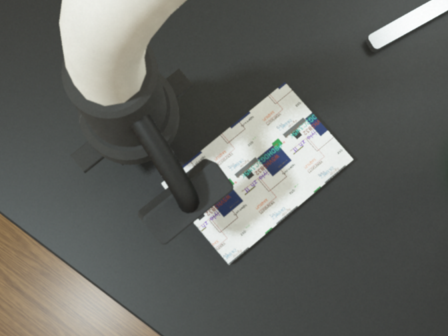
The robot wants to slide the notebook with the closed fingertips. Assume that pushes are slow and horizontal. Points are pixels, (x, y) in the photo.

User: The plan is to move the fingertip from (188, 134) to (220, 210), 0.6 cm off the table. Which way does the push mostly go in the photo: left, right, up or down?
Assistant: down

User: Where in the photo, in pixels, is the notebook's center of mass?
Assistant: (257, 172)

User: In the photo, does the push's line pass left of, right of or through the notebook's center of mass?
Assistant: Left of it

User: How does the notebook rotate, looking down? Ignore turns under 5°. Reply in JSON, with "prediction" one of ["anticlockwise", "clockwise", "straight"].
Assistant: {"prediction": "anticlockwise"}
